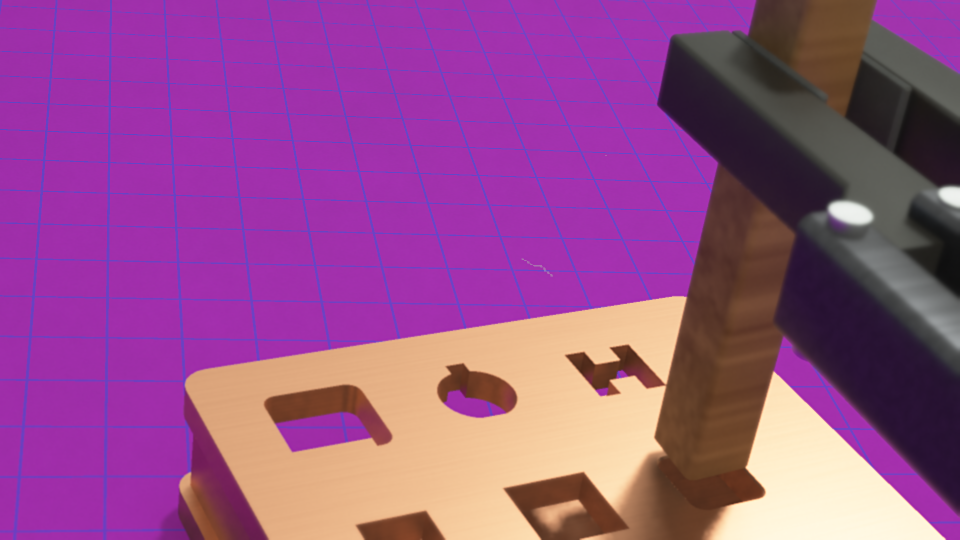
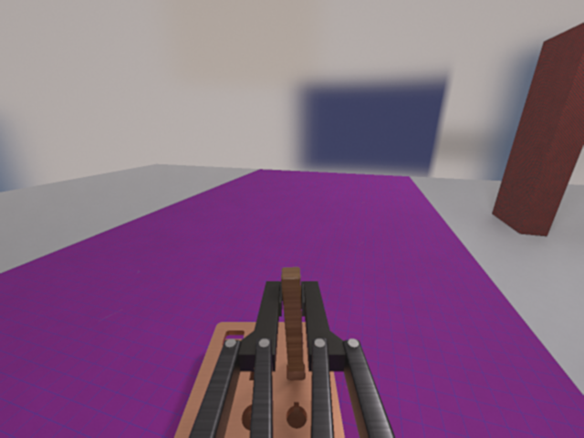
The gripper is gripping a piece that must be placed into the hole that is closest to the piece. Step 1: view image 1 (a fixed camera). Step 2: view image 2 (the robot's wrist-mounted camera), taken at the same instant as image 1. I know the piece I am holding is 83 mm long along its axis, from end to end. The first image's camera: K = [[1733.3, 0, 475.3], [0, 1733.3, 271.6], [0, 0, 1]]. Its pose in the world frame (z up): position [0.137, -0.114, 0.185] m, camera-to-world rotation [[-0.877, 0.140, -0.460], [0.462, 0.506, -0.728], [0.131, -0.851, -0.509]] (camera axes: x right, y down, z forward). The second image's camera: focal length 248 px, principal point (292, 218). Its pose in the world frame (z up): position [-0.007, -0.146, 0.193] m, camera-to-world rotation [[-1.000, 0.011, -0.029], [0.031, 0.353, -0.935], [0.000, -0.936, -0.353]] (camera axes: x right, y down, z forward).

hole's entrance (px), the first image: (711, 477)
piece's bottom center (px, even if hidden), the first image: (699, 453)
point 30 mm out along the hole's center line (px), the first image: (752, 315)
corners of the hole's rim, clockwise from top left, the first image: (653, 459), (723, 445), (769, 495), (698, 511)
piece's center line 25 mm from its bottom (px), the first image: (732, 327)
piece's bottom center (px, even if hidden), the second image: (295, 364)
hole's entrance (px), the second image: (295, 371)
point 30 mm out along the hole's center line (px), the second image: (296, 339)
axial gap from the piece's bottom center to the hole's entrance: 1.6 mm
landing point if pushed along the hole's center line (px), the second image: (295, 366)
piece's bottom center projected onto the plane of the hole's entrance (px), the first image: (697, 462)
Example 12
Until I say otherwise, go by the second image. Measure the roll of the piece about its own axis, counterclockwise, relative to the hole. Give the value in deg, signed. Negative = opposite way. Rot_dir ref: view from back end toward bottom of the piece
0.0
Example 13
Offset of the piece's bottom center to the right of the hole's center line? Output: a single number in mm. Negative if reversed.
-0.1
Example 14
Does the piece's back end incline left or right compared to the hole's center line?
left
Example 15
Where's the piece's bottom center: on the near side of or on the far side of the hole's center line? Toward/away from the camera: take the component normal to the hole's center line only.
far side
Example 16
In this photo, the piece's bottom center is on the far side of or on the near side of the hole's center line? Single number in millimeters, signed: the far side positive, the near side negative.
+4.0
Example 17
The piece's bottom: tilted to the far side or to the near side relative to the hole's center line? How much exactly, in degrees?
far side, 3.6°
